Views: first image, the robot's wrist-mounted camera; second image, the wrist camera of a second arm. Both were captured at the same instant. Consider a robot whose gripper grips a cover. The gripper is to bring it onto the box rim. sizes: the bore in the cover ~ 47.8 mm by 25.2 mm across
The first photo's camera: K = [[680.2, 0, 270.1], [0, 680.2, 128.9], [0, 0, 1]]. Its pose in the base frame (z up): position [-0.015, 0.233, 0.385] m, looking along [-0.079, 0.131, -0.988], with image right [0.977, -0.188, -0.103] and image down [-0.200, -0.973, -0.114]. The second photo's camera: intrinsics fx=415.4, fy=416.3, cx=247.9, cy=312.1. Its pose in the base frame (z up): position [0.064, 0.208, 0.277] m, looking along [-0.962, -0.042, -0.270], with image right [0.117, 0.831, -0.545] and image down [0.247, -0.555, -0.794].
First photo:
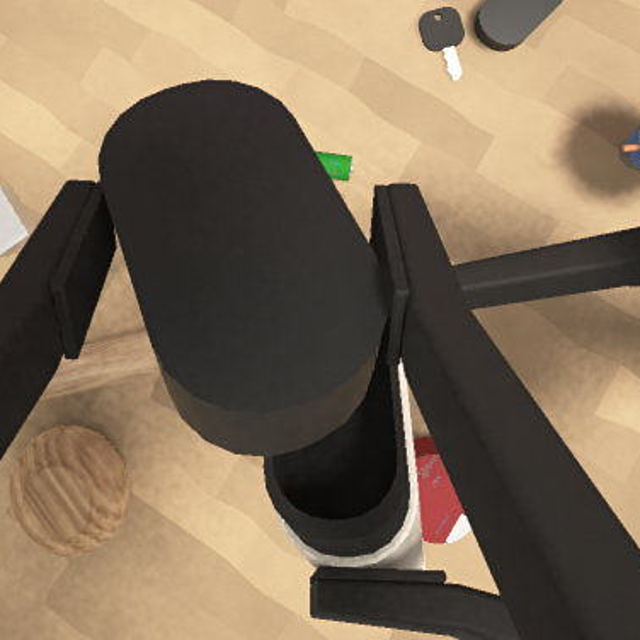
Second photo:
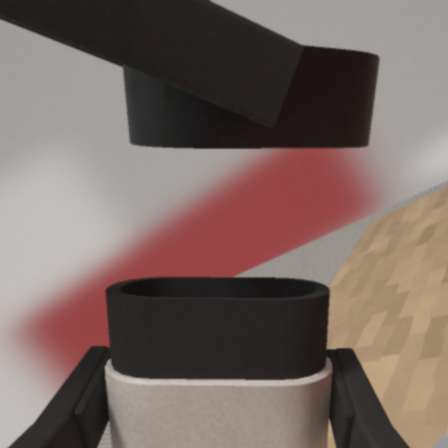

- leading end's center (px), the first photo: [237, 276]
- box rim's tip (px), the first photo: [331, 388]
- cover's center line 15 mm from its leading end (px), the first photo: [232, 222]
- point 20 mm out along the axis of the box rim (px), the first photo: [316, 342]
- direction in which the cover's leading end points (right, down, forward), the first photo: [0.01, 0.65, 0.76]
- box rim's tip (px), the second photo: [219, 286]
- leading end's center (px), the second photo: [253, 144]
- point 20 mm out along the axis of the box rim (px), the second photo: [218, 187]
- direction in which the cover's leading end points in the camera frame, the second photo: [-0.02, 0.91, 0.42]
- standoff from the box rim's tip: 29.3 mm
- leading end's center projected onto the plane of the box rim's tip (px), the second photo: [252, 278]
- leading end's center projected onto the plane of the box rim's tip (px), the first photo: [272, 351]
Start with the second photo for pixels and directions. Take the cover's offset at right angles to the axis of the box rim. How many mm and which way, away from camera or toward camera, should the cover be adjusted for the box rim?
10.4 mm toward the camera.
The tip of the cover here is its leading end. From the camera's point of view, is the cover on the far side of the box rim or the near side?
The far side
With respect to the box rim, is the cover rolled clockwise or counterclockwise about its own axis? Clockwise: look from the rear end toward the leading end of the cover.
counterclockwise
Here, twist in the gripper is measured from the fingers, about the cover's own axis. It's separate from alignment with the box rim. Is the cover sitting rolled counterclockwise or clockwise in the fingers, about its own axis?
counterclockwise
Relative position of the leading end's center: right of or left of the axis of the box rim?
right
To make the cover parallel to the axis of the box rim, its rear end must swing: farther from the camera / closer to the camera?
farther
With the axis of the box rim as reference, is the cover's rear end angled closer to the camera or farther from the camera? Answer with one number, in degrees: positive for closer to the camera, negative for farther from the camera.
10
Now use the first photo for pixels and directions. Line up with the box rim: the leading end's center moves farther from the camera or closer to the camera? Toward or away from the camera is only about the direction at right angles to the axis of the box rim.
closer
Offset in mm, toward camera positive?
-10.4 mm
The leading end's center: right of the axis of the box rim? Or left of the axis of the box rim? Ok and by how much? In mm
left, 7.3 mm
